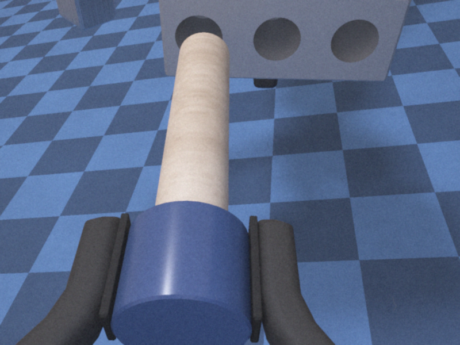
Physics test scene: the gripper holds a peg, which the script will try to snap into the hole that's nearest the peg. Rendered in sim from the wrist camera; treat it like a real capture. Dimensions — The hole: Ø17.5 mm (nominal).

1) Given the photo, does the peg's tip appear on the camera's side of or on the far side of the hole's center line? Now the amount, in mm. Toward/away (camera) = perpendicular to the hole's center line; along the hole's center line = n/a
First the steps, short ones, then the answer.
Tip at (204, 55), hole at (198, 37)
Gap along the axis ≈ 15.7 mm
Pushed straight in, it lands at (206, 33)
Its miss has a component of 5.7 px towards the camera
Scale that way ≈ 2.51 px/mm
Offset = 5.7 / 2.51 = 2.3 mm
Answer: 2.3 mm to the camera's side
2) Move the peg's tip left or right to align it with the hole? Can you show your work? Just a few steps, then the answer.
Tip at (204, 55), hole at (198, 37)
Gap along the axis ≈ 15.7 mm
Pushed straight in, it lands at (206, 33)
Its miss has a component of 7.1 px right
Scale that way ≈ 2.74 px/mm
Offset = 7.1 / 2.74 = 2.6 mm
Answer: Left
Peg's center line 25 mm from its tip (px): (201, 99)
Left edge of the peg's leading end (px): (179, 52)
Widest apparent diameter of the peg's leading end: 50 px
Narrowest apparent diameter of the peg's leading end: 44 px
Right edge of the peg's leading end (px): (229, 58)
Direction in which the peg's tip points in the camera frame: [0.00, -0.71, 0.71]
